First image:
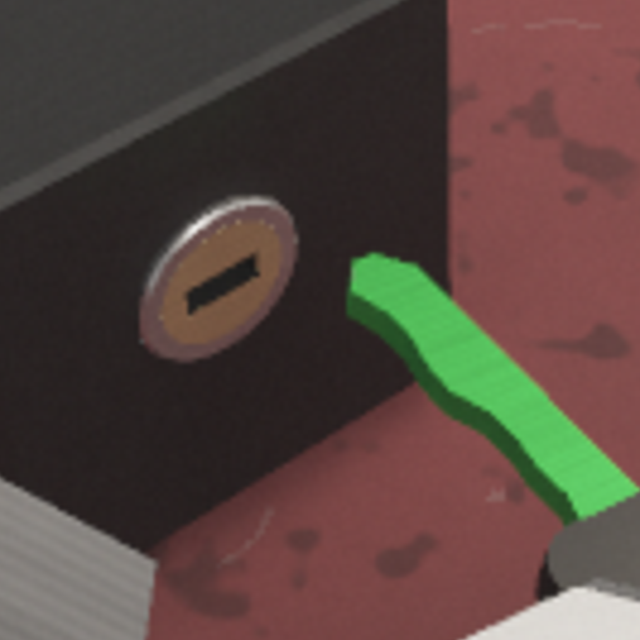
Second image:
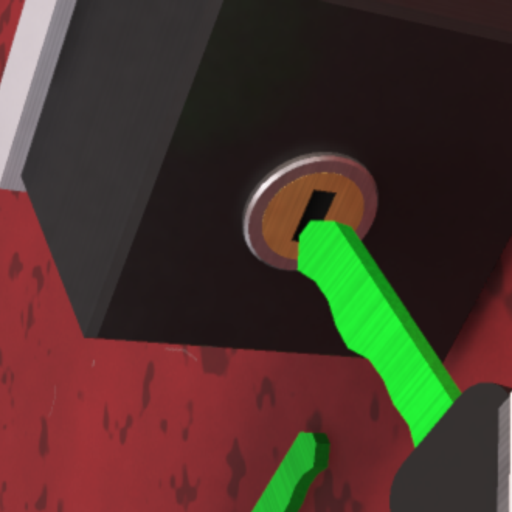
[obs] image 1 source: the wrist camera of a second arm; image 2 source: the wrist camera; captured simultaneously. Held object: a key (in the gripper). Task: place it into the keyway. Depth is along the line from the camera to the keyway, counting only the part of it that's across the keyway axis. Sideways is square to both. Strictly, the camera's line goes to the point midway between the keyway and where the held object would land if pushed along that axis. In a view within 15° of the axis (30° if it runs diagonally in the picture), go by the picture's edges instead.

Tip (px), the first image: (360, 269)
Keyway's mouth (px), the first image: (222, 283)
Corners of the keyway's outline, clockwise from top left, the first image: (185, 291), (257, 250), (258, 275), (187, 316)
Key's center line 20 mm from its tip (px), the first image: (503, 415)
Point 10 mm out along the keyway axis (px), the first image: (287, 344)
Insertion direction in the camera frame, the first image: [-0.64, -0.47, 0.61]
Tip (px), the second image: (313, 231)
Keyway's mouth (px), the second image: (313, 216)
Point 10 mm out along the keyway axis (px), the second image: (341, 266)
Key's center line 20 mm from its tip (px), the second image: (388, 348)
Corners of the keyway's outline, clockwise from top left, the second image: (313, 189), (336, 192), (313, 243), (290, 241)
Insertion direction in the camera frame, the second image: [-0.42, -0.69, 0.59]
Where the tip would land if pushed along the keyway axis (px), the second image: (277, 166)
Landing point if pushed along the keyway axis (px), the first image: (274, 193)

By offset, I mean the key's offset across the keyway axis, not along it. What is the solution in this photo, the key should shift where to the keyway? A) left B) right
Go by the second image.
B

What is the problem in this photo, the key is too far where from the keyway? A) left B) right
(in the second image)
A

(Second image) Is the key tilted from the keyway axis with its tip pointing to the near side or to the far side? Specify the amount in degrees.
5° to the near side

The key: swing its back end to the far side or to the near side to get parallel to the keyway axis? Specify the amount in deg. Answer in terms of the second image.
5° to the near side

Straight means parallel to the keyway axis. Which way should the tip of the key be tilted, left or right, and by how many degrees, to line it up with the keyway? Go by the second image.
Right, 3 degrees

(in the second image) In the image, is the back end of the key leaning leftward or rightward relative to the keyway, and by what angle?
Rightward, 3°

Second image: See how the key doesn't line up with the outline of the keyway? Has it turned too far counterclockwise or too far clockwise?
clockwise

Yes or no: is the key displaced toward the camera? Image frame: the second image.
Yes

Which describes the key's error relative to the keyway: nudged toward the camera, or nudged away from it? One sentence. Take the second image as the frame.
It's nudged toward the camera.

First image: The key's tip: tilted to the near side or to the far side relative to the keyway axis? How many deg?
4° to the near side

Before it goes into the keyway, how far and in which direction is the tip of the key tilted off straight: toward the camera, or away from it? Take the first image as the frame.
4° toward the camera
